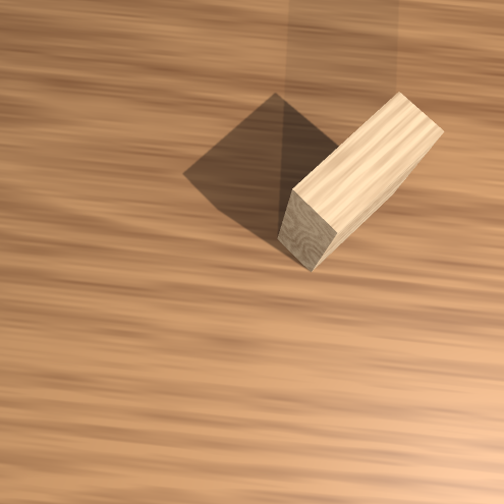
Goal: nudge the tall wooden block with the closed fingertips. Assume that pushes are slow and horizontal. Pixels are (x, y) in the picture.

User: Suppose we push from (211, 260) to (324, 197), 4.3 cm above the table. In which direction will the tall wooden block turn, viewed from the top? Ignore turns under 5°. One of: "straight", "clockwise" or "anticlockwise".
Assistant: straight
